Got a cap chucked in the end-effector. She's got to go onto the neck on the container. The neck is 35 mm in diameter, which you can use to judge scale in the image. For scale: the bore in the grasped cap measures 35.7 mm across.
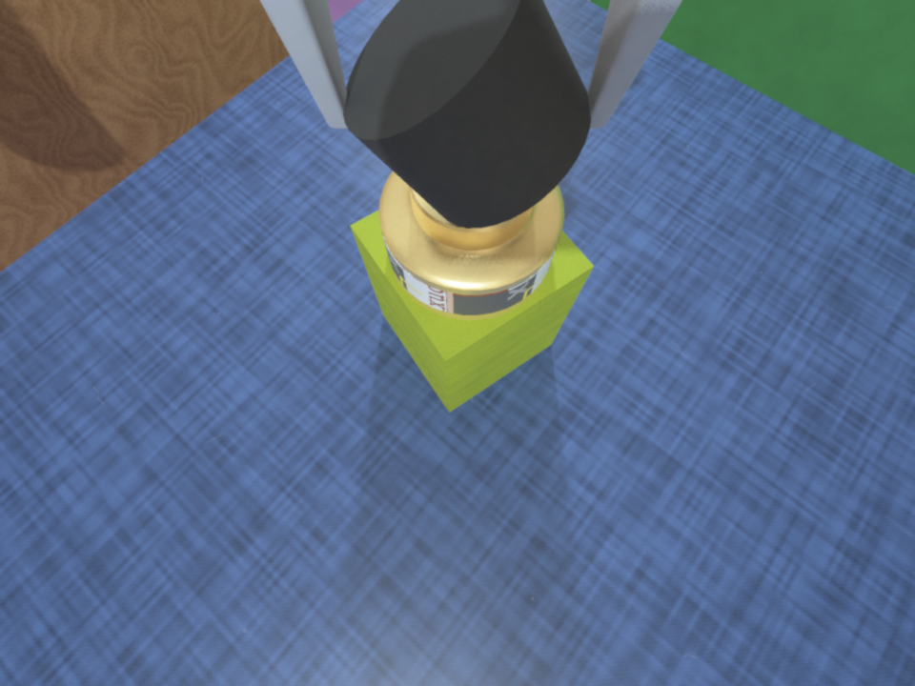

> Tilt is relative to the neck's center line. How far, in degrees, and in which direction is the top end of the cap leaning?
35° to the left

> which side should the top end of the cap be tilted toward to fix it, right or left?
right

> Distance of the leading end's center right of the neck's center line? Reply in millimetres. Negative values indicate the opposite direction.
7.0

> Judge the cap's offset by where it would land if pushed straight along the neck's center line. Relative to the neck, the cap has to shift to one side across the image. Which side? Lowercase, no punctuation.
left

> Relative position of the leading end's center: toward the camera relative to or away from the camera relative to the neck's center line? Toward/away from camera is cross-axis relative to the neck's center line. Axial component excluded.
toward

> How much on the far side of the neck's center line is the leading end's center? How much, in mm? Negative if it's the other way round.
-8.4
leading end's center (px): x=504, y=149
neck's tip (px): x=473, y=175
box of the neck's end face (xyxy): [411, 127, 535, 228]
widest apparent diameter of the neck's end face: 125 px
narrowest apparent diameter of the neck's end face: 101 px
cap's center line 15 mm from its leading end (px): x=467, y=100
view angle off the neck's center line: 40°
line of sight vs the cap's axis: 52°
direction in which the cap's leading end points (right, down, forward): [0.57, 0.34, 0.75]
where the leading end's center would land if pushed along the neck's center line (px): x=497, y=203
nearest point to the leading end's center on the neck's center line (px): x=475, y=118
